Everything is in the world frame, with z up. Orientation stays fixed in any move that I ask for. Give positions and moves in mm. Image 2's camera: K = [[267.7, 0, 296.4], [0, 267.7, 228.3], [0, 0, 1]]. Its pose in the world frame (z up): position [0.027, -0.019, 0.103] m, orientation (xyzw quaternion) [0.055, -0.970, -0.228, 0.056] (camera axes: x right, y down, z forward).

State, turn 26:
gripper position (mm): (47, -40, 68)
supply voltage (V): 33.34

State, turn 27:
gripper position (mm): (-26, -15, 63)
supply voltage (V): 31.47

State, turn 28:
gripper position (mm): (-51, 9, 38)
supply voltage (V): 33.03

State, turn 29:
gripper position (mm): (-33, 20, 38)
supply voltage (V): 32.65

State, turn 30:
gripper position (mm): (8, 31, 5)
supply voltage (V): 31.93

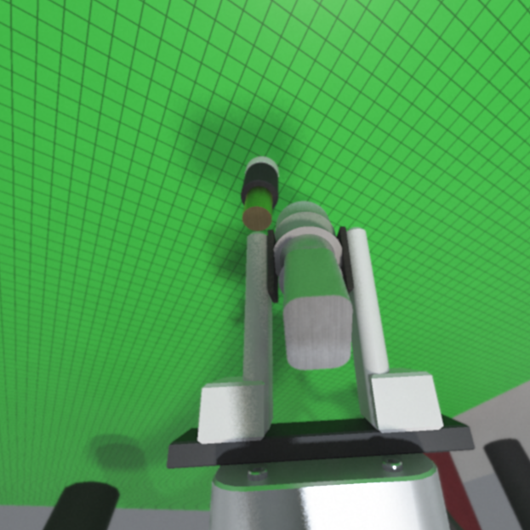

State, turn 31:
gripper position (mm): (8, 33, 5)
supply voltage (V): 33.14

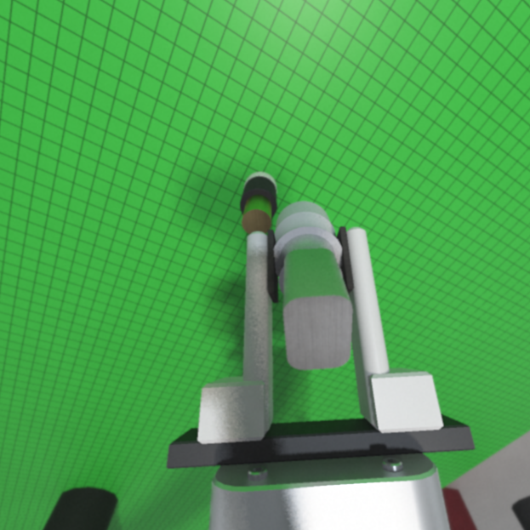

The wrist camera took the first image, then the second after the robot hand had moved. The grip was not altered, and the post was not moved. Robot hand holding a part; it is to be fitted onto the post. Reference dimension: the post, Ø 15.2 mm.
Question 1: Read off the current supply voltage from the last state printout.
33.14 V
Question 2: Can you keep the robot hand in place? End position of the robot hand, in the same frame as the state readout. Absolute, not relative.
(8, 33, 5)
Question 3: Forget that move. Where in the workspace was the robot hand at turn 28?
(-51, 9, 38)
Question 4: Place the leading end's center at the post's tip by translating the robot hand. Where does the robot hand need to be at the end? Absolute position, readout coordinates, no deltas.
(30, 38, -6)
